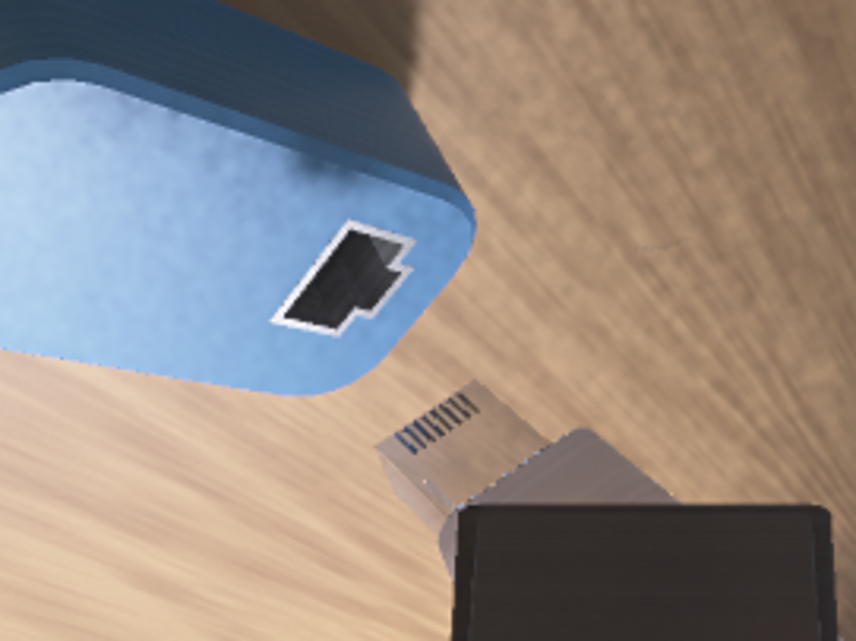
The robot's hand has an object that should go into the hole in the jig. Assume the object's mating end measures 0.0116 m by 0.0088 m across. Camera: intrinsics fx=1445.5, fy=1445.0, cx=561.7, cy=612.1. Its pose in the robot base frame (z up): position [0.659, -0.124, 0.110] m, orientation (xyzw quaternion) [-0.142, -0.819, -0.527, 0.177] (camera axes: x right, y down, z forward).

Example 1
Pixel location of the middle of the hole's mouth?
(343, 281)

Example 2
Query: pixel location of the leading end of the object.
(433, 435)

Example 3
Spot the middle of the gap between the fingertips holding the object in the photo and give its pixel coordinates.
(642, 596)

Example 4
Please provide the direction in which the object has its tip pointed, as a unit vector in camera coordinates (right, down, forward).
[-0.59, -0.57, 0.57]

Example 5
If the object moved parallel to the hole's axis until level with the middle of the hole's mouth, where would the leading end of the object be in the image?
(348, 274)

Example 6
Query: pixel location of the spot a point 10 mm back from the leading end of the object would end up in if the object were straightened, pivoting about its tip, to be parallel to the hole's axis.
(477, 519)

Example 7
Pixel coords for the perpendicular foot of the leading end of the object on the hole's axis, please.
(427, 441)

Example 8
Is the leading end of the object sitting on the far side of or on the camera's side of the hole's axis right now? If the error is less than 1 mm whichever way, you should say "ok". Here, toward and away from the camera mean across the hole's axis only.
ok

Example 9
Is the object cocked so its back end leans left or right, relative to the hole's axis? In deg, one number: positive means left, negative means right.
-14

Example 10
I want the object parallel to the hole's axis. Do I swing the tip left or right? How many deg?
right, 14°

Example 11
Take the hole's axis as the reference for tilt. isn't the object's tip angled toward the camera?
no

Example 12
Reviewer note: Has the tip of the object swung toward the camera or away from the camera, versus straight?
The tip has swung 14° away from the camera.

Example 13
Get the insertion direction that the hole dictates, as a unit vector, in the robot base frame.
[0.00, 0.00, -1.00]

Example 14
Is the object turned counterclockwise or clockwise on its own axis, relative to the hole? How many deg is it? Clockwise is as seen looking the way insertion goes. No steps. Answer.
clockwise, 42°

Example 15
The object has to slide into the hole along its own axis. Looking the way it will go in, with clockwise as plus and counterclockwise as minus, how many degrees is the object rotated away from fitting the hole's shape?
+42°

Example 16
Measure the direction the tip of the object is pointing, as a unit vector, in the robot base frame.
[0.22, 0.26, -0.94]

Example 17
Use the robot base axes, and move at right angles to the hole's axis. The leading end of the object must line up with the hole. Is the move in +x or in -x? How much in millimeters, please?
+x, 0.7 mm

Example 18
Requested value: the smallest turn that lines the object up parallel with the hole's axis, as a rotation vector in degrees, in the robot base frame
[-15, 13, 0]
